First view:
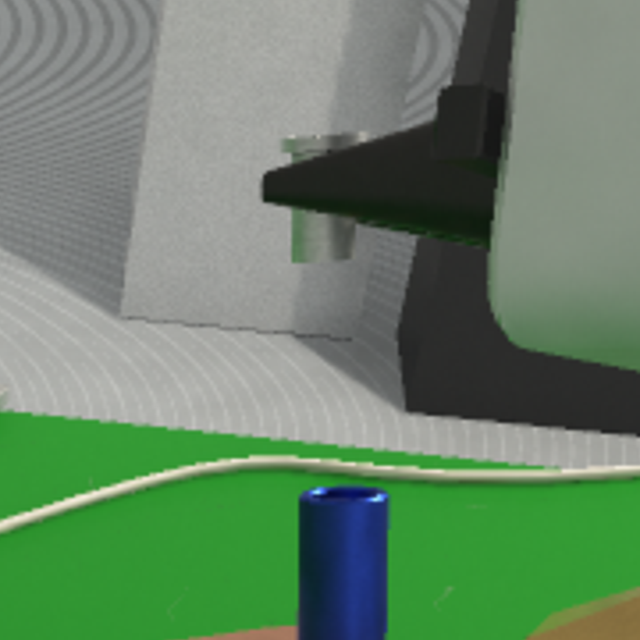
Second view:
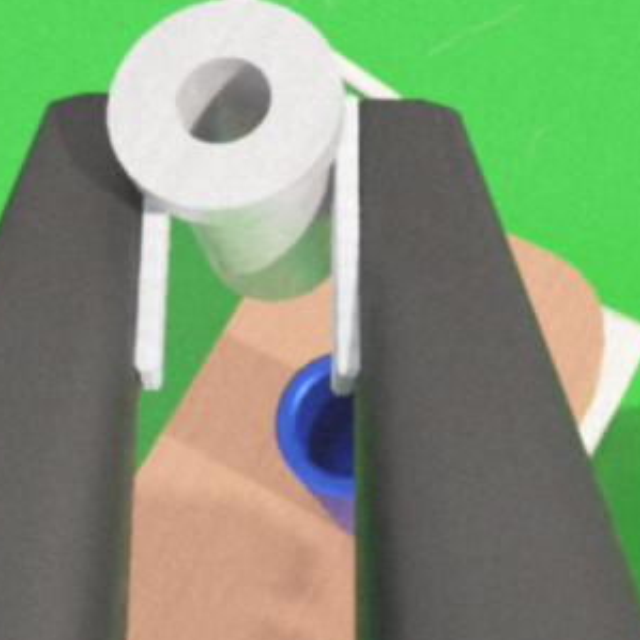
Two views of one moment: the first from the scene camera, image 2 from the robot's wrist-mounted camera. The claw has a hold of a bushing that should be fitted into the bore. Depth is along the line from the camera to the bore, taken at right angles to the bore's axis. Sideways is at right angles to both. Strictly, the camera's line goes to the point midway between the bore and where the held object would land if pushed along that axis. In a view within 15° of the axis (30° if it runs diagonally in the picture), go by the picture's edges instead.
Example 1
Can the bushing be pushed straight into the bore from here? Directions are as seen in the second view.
No. Swing the bushing's rear end 2° to the left, pivoting on its tip. Move the bushing 2.0 mm to the left and 3.1 mm nearer to the camera. Then guide it straight in.
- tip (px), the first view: [323, 260]
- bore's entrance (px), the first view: [343, 493]
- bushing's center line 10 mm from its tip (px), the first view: [323, 188]
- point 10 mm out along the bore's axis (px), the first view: [344, 424]
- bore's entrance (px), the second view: [347, 420]
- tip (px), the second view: [276, 234]
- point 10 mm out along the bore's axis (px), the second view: [329, 389]
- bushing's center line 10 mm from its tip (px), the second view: [248, 163]
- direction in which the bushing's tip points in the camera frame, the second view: [0.20, 0.40, 0.89]
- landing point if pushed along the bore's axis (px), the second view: [350, 377]
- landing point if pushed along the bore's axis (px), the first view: [321, 491]
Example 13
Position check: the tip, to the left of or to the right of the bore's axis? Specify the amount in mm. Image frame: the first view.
3.1 mm left
